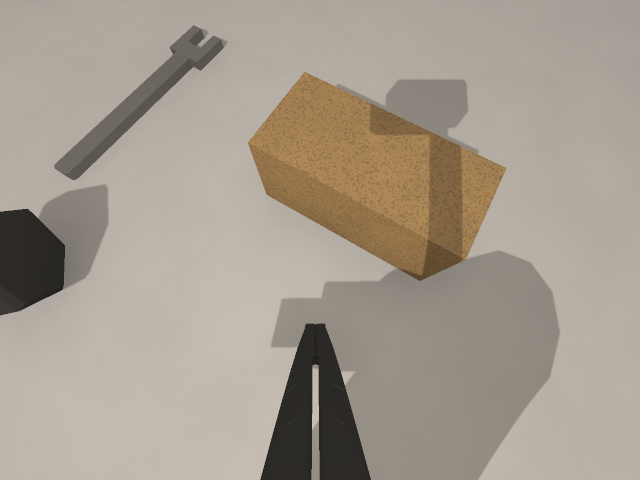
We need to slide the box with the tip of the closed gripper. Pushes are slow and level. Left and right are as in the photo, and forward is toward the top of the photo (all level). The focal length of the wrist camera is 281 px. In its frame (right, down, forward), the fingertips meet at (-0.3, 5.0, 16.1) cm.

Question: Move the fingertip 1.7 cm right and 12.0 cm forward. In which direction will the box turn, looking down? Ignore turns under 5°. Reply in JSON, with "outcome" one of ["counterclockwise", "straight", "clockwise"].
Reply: {"outcome": "clockwise"}

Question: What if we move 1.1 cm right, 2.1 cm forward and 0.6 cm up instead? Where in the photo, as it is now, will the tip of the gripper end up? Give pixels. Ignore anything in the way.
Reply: (334, 290)
